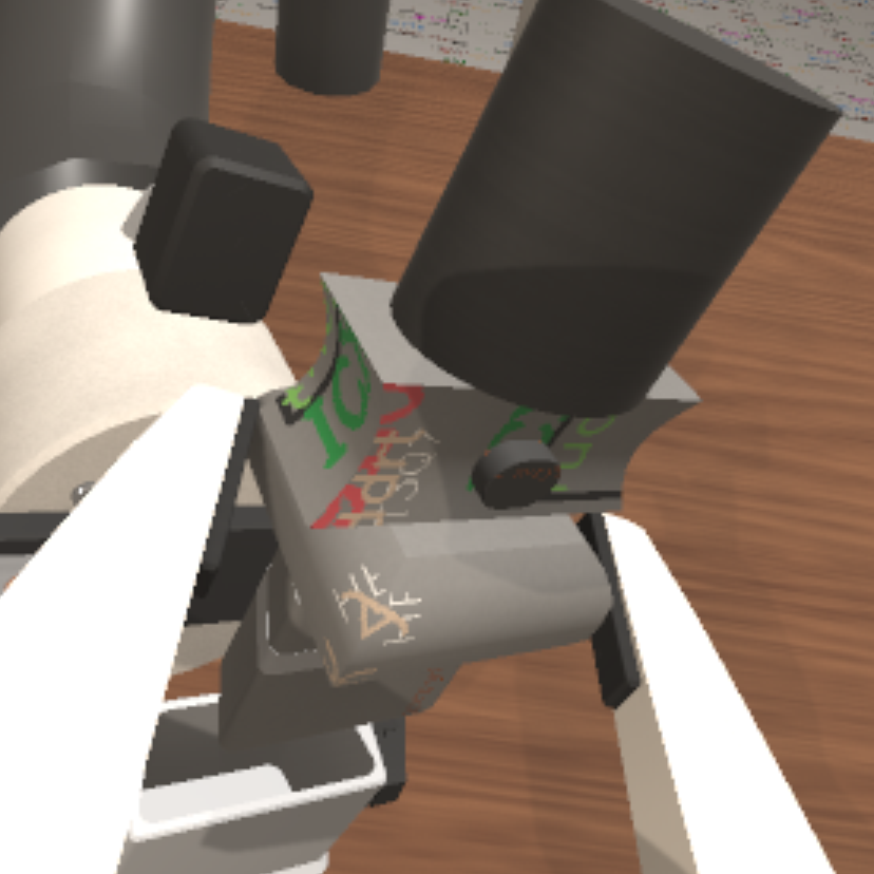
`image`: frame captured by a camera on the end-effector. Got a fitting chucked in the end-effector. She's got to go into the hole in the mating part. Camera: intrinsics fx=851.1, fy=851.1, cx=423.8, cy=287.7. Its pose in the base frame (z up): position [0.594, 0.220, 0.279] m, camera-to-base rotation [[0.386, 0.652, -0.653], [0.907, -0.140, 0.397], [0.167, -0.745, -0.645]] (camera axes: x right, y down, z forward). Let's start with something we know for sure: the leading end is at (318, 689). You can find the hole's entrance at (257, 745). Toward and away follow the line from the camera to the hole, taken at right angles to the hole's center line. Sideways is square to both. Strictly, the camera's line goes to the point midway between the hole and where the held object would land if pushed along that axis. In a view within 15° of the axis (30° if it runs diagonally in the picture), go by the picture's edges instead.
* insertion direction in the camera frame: [-0.41, 0.76, 0.51]
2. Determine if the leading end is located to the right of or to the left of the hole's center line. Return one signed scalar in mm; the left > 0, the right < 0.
-2.6
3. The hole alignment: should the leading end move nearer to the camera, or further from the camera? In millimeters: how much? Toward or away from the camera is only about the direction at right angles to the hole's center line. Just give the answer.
nearer, 6.0 mm
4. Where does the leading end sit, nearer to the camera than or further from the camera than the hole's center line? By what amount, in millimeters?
further, 6.0 mm
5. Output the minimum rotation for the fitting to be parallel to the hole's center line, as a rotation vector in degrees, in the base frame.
[2, 5, -1]
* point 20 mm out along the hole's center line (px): (309, 665)
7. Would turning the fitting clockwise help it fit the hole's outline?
Yes.
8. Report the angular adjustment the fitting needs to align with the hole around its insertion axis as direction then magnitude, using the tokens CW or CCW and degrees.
CW 2
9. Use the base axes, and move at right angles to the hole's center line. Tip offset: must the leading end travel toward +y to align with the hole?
no
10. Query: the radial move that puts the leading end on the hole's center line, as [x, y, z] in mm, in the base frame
[1.9, -6.0, 1.7]
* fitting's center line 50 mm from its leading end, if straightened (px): (488, 436)
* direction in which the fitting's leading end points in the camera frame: [-0.41, 0.80, 0.43]
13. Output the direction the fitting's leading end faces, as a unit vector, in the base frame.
[0.09, -0.32, -0.95]
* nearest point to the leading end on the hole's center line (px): (278, 712)
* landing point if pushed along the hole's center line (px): (296, 721)
